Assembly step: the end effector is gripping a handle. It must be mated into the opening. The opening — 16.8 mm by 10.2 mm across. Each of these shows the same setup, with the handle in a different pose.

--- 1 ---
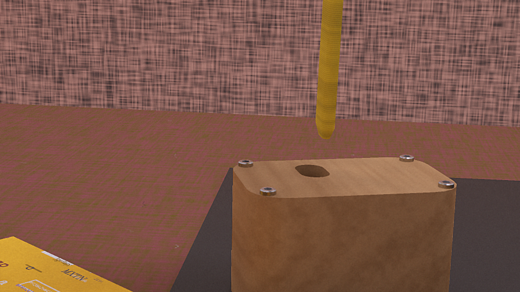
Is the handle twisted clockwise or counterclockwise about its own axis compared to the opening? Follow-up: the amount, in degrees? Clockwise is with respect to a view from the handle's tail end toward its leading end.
clockwise, 0.2°
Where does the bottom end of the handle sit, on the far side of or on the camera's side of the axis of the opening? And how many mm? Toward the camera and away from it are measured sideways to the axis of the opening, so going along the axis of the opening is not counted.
far side, 1 mm
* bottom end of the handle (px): (324, 136)
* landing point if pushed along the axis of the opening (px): (322, 170)

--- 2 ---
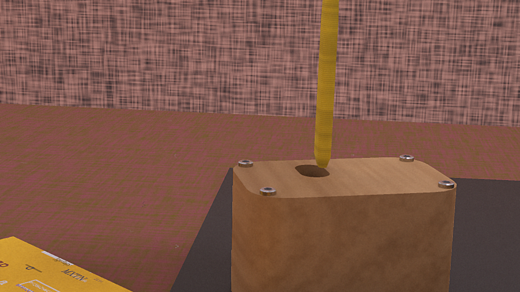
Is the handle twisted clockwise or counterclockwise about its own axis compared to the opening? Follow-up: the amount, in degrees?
clockwise, 6.8°
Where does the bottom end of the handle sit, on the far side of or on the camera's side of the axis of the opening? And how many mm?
far side, 2 mm
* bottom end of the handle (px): (321, 165)
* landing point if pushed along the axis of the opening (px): (321, 169)
